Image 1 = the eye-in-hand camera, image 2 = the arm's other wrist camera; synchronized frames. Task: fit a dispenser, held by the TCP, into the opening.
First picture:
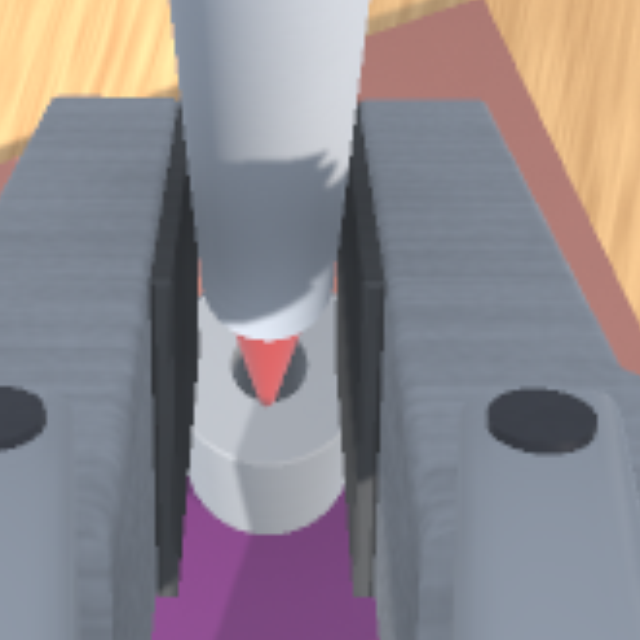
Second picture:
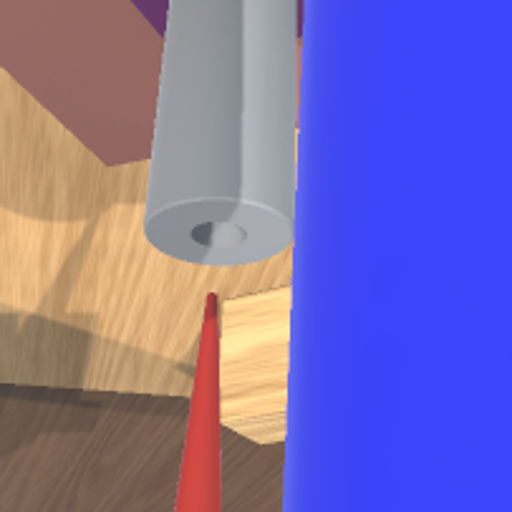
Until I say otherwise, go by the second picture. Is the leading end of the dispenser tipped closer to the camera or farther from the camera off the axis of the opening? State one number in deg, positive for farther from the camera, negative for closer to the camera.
0
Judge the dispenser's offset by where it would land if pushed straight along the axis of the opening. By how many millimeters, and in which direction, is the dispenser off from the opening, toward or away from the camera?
6.6 mm toward the camera
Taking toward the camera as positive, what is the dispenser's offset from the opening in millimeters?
6.6 mm
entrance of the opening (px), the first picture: [269, 364]
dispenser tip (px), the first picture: [266, 399]
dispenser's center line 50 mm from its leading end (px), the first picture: [267, 219]
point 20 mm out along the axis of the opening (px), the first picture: [269, 307]
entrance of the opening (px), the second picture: [218, 234]
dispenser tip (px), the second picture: [212, 295]
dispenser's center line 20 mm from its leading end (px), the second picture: [201, 469]
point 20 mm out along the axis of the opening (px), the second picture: [209, 386]
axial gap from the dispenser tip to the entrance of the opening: 11.1 mm
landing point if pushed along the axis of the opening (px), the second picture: [217, 213]
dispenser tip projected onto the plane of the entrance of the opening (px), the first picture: [266, 425]
